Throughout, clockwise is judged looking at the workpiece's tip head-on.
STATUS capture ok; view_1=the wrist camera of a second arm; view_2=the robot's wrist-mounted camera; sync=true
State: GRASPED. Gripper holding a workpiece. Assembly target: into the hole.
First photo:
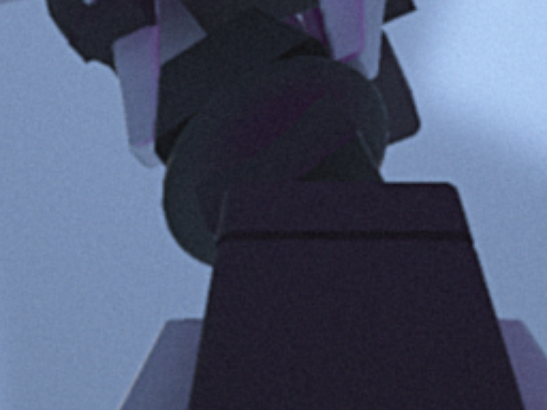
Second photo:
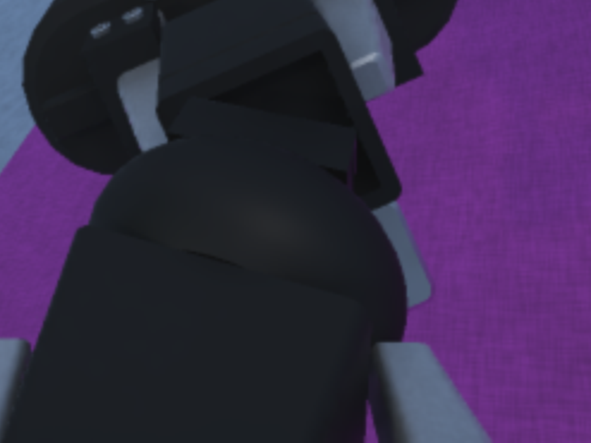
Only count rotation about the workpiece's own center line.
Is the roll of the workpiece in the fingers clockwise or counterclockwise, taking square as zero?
clockwise

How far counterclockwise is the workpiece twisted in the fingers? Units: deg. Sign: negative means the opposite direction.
-3

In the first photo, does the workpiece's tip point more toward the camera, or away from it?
toward
